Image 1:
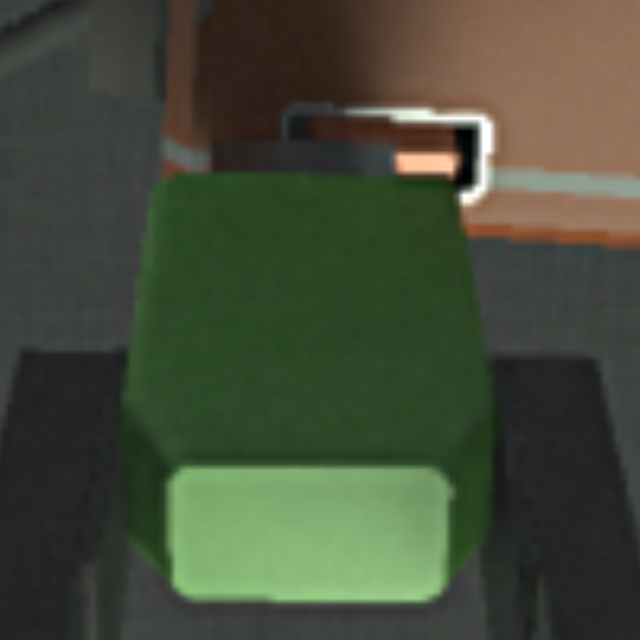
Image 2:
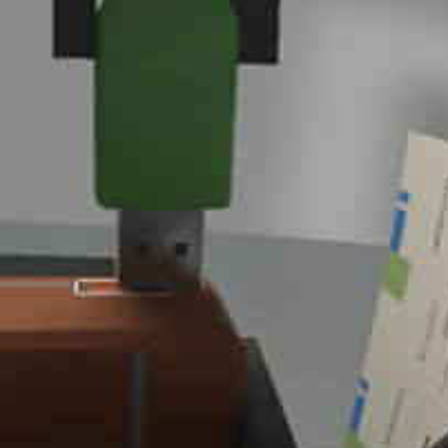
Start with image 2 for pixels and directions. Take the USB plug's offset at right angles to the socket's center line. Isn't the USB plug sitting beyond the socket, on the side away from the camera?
Yes

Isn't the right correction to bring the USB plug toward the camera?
Yes

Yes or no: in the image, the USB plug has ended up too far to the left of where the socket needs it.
No

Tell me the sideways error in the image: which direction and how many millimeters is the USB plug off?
Right, 5.0 mm
